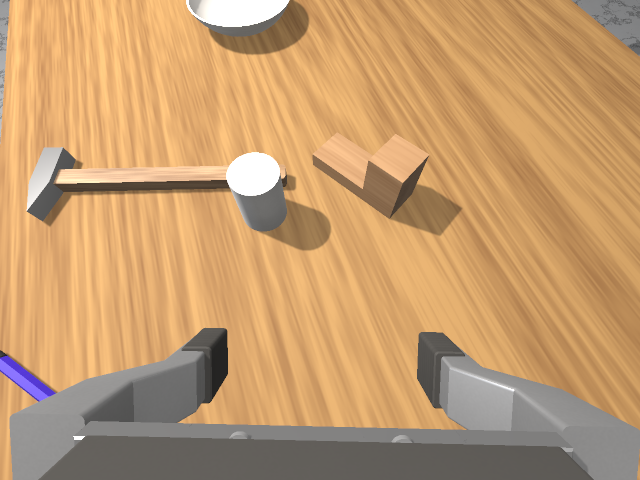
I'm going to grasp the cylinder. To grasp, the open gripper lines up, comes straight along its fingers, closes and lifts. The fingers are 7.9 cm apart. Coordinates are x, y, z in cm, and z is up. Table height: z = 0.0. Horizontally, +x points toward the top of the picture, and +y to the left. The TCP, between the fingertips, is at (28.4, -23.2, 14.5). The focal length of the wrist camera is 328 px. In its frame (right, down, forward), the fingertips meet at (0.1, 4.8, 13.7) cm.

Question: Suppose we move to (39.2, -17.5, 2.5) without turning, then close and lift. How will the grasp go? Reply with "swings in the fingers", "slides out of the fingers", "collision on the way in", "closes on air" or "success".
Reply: closes on air

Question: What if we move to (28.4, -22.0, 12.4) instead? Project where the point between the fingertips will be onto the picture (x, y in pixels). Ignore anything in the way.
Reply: (296, 359)

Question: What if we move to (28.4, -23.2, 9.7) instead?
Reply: (322, 364)

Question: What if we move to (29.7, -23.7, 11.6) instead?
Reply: (332, 335)

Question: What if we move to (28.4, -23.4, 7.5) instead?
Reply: (324, 368)
